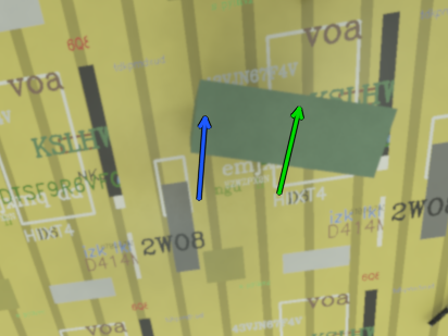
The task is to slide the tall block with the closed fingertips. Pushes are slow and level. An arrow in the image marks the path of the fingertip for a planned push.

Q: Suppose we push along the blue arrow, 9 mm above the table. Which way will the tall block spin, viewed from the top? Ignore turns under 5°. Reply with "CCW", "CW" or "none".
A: CW
